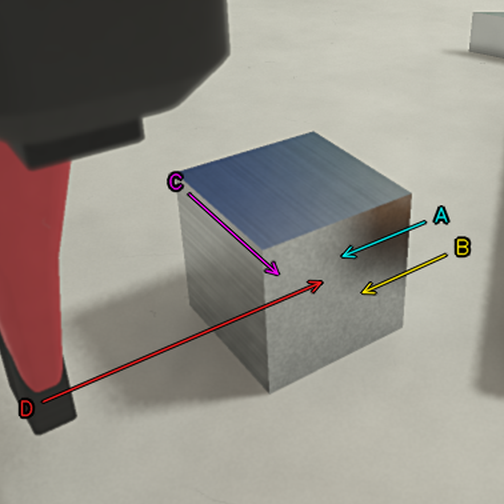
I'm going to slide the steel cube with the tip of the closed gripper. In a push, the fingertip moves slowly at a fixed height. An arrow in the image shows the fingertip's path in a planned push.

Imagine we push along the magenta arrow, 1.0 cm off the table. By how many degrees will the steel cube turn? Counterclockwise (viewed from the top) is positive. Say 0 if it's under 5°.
0
